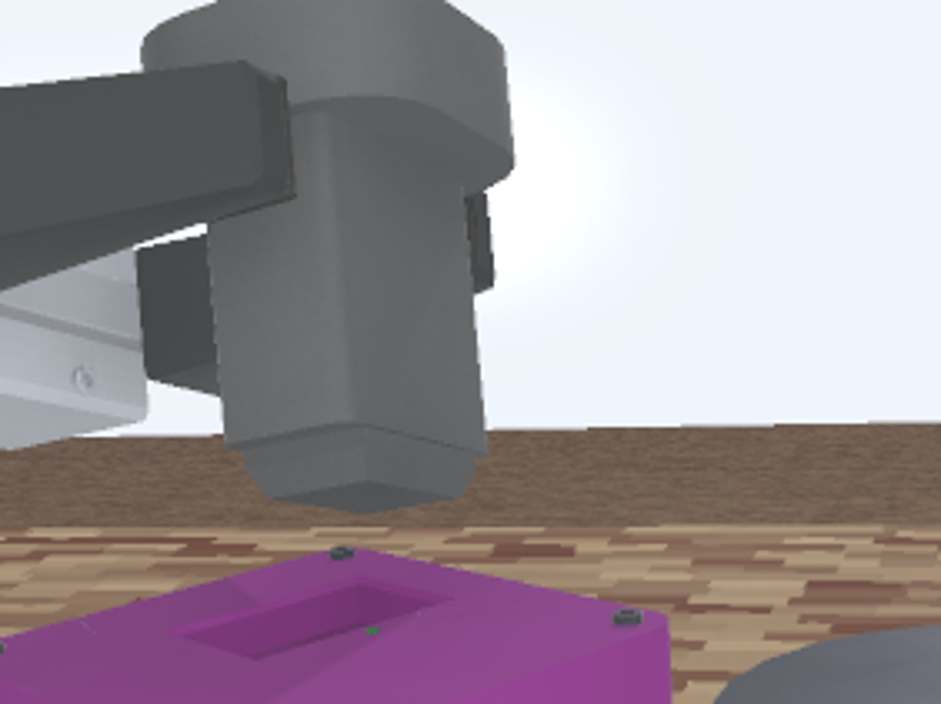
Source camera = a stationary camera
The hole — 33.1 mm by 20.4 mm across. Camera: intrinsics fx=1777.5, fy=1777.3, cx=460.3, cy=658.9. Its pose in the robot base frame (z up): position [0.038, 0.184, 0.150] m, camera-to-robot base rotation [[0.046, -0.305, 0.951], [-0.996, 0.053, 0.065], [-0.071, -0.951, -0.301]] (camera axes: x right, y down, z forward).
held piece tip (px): (367, 498)
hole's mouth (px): (311, 614)
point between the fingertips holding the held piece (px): (388, 184)
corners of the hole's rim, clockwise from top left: (172, 630), (357, 578), (446, 599), (257, 657)
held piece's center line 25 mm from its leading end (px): (351, 326)
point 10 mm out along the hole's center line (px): (304, 546)
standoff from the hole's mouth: 14 mm
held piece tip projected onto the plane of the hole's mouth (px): (376, 595)
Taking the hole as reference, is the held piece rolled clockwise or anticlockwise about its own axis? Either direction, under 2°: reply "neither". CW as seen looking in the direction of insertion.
anticlockwise
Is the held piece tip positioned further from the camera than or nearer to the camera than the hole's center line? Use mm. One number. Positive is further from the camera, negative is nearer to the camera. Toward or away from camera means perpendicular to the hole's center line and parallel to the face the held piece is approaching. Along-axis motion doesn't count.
+7
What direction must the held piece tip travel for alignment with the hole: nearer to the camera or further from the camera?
nearer
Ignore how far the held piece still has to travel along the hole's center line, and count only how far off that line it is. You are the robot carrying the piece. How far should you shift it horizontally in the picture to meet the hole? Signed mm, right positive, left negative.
-9 mm
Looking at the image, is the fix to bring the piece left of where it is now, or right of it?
The fix is to bring it left.
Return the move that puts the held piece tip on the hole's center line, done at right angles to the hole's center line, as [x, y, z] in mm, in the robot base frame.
[-8.4, 8.4, 0.0]
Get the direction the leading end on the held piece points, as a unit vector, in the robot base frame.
[-0.36, -0.04, -0.93]
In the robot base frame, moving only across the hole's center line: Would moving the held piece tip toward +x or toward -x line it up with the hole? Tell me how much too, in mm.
8 mm -x
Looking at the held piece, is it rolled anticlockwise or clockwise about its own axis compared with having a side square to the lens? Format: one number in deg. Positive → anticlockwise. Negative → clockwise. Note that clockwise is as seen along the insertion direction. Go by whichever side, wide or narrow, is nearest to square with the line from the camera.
-30.3
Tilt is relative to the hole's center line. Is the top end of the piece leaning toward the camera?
No
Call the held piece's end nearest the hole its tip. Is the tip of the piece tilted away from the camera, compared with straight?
No
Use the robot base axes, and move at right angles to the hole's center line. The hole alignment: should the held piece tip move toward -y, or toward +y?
+y
